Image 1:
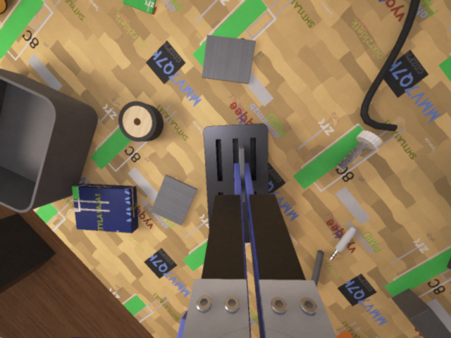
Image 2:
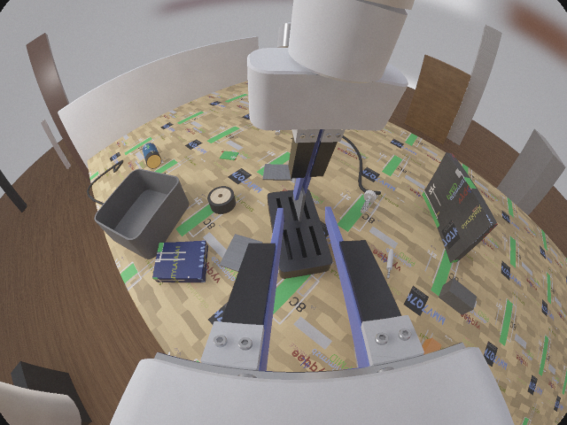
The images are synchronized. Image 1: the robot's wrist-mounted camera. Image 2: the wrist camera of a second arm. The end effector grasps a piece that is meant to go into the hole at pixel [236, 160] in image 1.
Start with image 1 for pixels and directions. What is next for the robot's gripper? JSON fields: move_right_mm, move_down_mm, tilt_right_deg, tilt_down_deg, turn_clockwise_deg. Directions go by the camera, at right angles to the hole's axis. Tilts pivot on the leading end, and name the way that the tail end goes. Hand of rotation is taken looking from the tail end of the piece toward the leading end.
{"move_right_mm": -4.7, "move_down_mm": -4.9, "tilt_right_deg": -2, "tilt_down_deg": -1, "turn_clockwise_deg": 0}
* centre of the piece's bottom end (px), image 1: (240, 165)
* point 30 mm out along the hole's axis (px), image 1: (235, 164)
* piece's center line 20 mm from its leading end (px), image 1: (241, 169)
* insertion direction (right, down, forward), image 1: [0.09, -0.16, 0.98]
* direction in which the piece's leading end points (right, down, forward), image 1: [0.07, -0.17, 0.98]
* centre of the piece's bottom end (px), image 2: (296, 209)
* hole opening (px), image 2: (292, 208)
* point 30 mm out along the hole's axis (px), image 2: (293, 192)
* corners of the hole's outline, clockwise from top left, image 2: (287, 197), (291, 196), (297, 220), (293, 220)
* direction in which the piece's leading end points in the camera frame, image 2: [-0.04, 0.62, 0.78]
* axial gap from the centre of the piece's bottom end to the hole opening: 2 mm
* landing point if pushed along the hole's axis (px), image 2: (296, 210)
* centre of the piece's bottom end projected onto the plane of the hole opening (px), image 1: (240, 165)
